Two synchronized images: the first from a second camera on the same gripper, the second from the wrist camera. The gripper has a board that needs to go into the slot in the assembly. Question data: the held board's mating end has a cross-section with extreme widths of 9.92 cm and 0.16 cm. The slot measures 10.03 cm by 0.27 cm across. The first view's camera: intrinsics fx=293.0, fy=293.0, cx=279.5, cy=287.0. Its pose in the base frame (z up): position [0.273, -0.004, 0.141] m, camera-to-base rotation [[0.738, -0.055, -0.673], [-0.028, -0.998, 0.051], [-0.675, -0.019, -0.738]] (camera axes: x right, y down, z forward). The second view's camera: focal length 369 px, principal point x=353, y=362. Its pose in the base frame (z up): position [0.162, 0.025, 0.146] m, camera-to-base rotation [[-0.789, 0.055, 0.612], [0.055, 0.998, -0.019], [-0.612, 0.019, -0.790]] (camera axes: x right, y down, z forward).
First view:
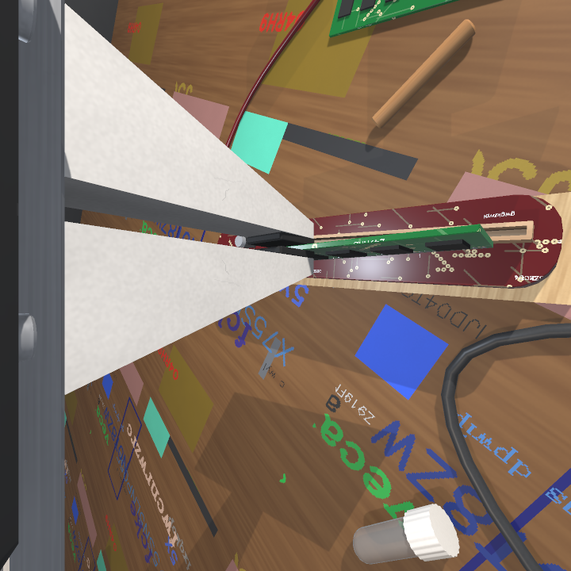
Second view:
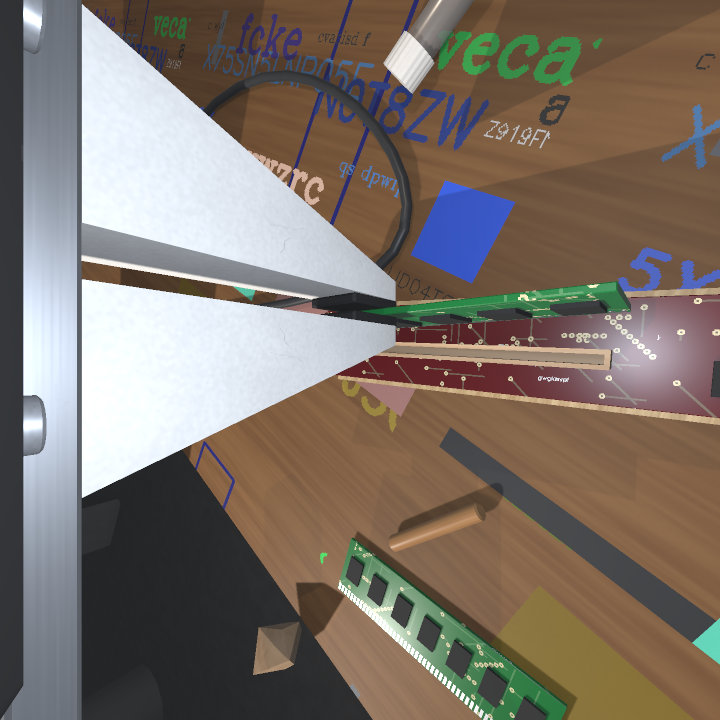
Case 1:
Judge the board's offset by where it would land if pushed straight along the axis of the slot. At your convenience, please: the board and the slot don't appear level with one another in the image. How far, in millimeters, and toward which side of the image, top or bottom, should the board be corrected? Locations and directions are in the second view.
Toward the bottom, 8.7 mm
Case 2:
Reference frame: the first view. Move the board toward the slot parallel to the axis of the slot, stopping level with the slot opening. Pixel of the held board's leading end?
x=349, y=259
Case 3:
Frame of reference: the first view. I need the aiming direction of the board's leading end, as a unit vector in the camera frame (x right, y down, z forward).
[0.64, 0.00, 0.76]
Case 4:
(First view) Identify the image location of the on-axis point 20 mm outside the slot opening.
x=337, y=230
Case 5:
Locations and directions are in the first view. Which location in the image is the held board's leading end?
x=334, y=256
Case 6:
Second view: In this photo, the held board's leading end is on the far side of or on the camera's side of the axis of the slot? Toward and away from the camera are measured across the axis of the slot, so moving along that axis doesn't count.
camera's side
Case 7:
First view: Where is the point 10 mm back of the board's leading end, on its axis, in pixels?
x=320, y=254
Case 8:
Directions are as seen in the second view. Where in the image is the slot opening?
x=425, y=350
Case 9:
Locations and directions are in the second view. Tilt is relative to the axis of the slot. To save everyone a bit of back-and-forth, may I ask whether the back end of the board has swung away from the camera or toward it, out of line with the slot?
Away
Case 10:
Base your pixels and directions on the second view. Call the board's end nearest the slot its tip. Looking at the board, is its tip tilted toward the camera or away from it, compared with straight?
toward
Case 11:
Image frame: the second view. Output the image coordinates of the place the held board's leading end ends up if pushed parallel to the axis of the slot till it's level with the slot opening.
x=442, y=325
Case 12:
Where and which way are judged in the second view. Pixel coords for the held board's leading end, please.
x=426, y=323
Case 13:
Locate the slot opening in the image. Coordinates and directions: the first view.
x=363, y=238
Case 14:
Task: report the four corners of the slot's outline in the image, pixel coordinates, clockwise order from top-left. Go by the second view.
x=320, y=342, x=597, y=354, x=596, y=364, x=320, y=348
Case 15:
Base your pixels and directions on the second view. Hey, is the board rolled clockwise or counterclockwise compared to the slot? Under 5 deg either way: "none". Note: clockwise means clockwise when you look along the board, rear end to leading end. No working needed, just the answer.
none
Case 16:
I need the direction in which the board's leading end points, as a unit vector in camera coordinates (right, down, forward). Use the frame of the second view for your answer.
[0.64, 0.00, 0.76]
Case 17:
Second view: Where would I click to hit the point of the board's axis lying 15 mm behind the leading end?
x=398, y=319
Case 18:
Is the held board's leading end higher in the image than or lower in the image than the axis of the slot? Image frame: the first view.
lower
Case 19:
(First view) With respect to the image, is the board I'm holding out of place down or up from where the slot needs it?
down
